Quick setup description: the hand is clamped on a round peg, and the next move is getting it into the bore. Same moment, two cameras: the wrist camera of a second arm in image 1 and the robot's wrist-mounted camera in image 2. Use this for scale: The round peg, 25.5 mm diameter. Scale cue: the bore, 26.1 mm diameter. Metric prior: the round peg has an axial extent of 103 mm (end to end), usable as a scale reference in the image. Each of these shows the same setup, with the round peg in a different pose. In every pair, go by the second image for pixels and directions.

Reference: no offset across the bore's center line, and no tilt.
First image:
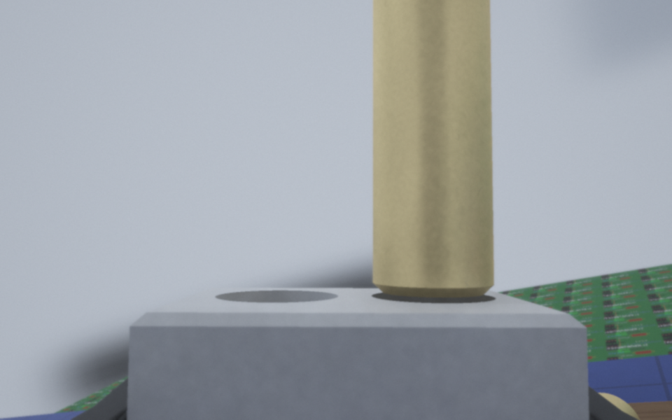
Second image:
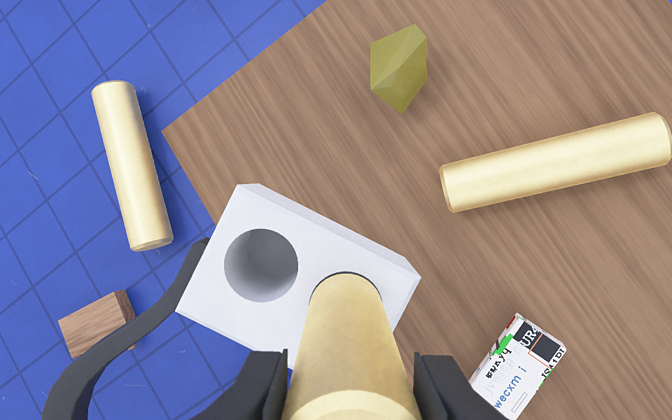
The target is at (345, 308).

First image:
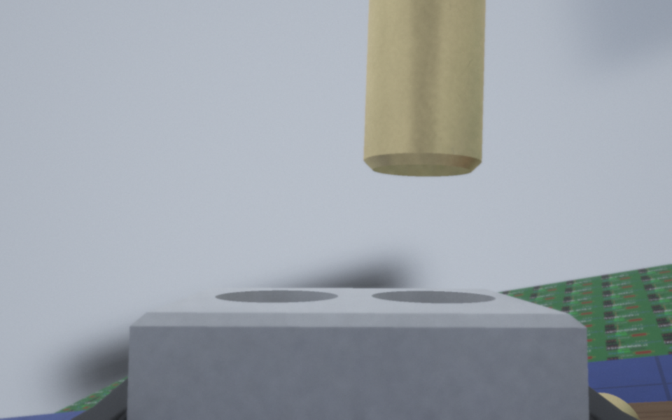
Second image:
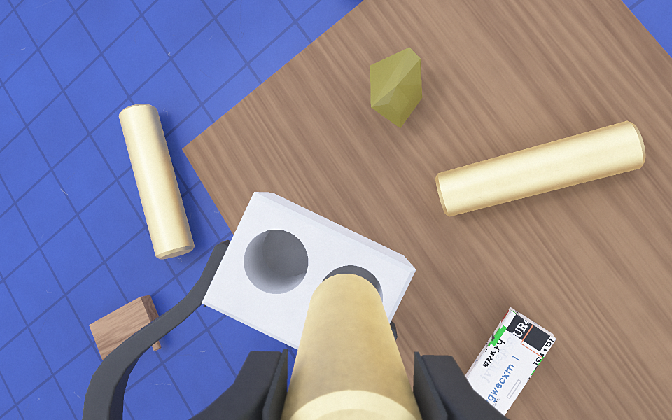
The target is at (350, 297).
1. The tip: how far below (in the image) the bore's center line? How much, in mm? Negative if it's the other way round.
-1.5
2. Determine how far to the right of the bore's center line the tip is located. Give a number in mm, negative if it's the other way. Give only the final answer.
-1.6
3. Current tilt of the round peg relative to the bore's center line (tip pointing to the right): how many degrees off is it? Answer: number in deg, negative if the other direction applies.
-1

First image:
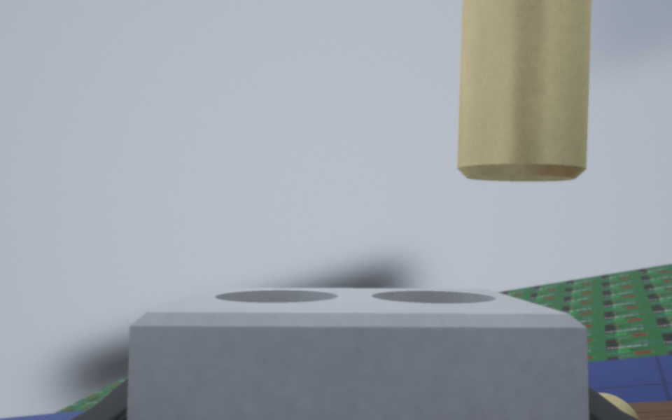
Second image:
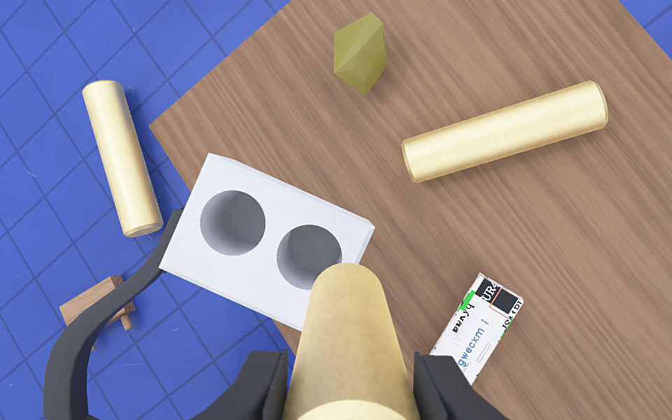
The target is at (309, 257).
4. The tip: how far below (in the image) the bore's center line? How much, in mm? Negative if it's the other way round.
+10.6
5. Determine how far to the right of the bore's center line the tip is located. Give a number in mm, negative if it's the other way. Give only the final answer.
+14.7
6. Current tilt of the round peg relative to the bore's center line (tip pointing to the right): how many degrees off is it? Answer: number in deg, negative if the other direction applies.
0
